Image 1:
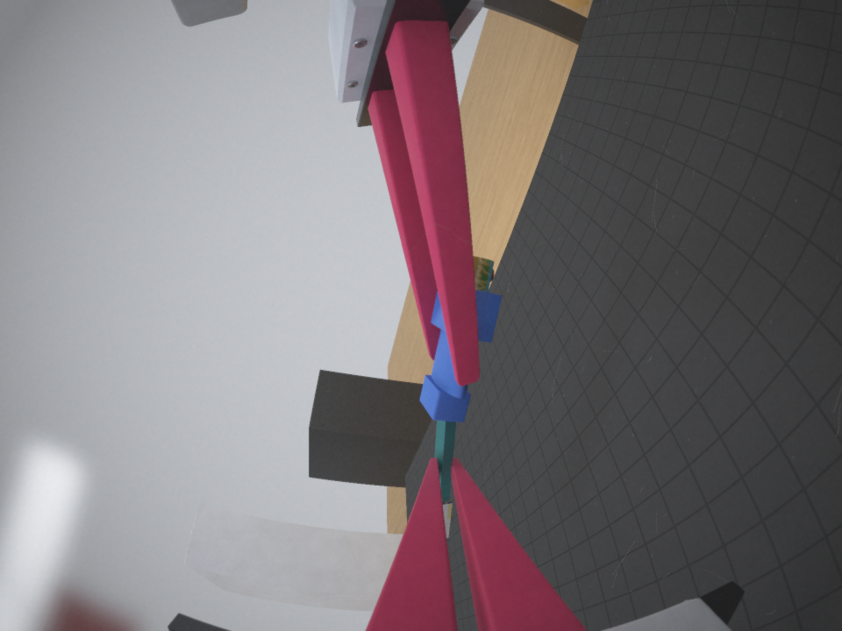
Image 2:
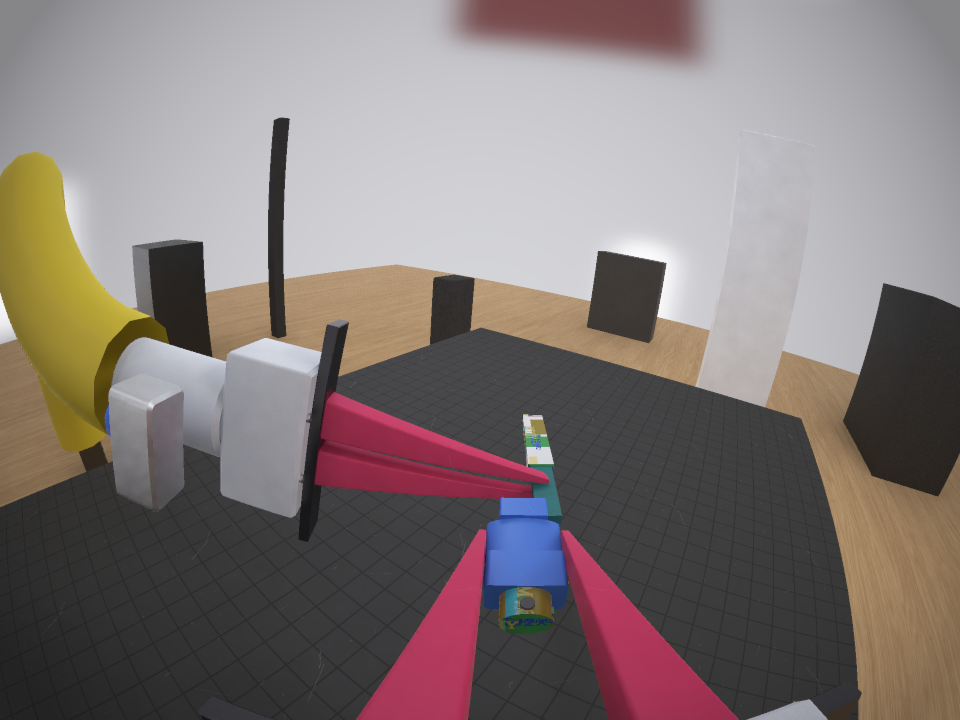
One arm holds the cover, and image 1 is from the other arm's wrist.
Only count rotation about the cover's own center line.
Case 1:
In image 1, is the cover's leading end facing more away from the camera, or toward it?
Away
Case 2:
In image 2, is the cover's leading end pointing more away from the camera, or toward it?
Away
